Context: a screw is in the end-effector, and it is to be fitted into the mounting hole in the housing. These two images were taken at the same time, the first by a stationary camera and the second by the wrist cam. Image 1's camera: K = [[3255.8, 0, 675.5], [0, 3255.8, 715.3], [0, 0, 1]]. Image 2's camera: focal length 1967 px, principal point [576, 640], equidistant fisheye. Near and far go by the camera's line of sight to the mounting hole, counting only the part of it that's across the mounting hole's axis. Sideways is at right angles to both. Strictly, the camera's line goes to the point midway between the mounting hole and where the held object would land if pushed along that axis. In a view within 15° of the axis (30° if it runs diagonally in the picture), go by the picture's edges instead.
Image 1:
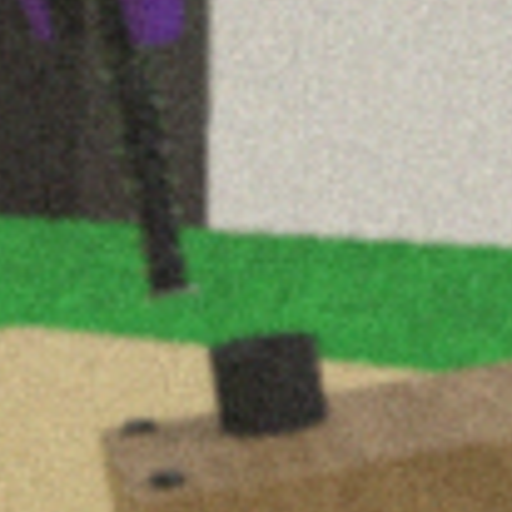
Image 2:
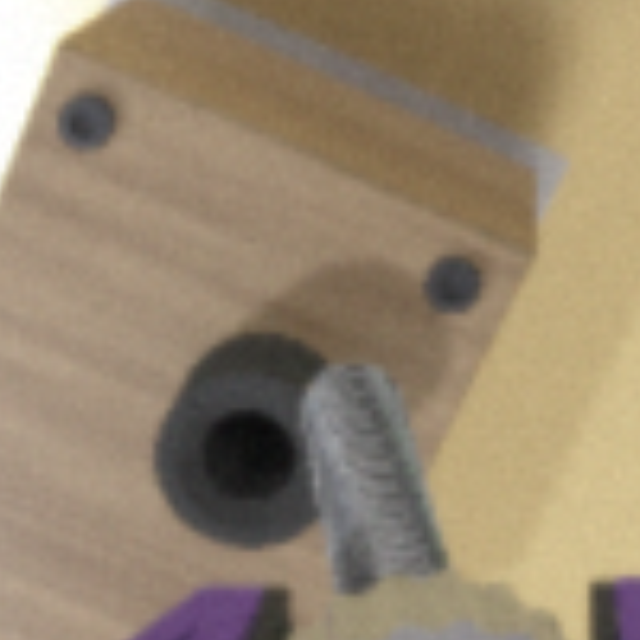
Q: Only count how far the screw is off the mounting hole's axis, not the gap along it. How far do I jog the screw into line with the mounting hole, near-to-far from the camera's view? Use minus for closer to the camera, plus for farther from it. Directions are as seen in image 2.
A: +10.5 mm
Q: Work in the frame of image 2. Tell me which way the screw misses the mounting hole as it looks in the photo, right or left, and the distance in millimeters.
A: Right, 6.7 millimeters
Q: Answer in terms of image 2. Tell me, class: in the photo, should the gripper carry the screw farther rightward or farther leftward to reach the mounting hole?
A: It should carry it farther leftward.
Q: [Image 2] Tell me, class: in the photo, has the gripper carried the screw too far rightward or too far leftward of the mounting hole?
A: It has carried it too far rightward.
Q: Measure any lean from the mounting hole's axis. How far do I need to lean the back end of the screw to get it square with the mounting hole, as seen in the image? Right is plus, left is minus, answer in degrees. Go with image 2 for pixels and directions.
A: -11°
